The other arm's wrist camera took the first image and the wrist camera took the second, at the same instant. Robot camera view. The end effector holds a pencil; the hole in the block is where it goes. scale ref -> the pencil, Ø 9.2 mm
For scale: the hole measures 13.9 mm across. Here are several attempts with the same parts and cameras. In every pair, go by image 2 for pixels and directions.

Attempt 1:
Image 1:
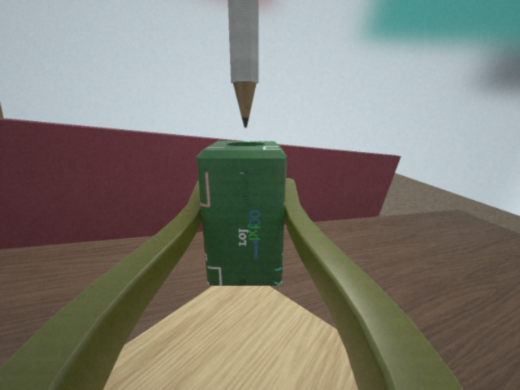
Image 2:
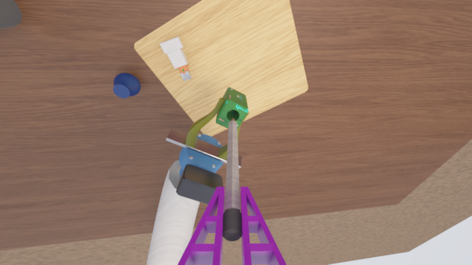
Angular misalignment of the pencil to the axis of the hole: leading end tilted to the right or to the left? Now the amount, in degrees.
0°
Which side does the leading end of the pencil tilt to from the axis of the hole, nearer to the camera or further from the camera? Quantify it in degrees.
0°
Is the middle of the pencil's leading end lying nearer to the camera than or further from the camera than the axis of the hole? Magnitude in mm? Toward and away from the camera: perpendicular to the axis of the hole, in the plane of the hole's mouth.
0.0 mm
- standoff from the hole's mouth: 5.5 mm

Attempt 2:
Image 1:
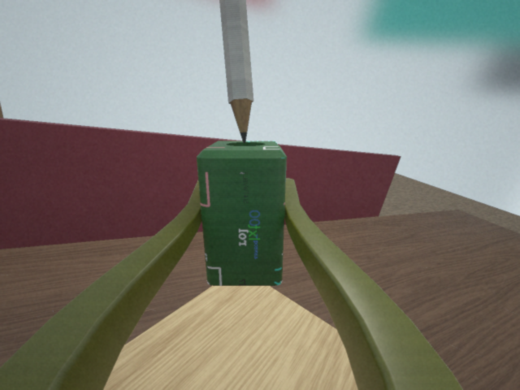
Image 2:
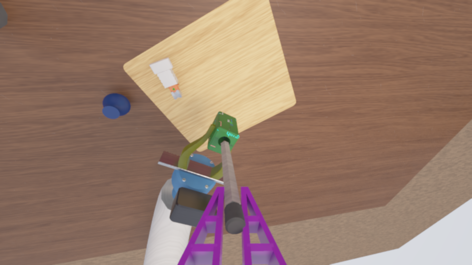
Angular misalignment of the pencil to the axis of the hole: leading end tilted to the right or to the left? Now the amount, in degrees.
left, 2°
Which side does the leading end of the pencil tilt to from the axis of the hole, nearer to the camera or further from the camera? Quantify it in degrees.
further, 14°
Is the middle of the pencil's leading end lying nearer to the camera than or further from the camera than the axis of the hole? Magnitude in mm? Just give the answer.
nearer, 1.6 mm
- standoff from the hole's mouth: 0.3 mm

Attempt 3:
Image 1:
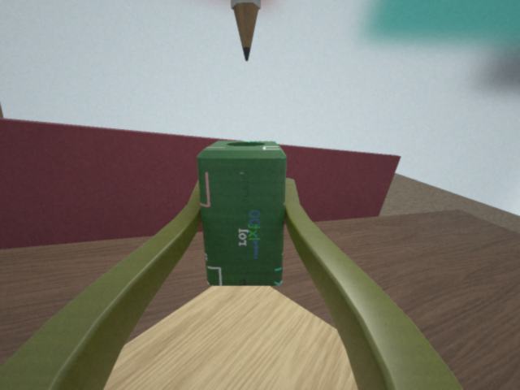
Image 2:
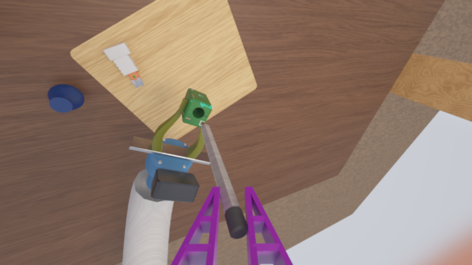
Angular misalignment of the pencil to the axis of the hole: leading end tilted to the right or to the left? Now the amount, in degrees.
0°
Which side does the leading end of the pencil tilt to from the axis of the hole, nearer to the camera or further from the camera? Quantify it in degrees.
0°
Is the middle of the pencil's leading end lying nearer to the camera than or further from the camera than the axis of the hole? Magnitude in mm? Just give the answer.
nearer, 0.8 mm
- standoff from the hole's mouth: 26.4 mm
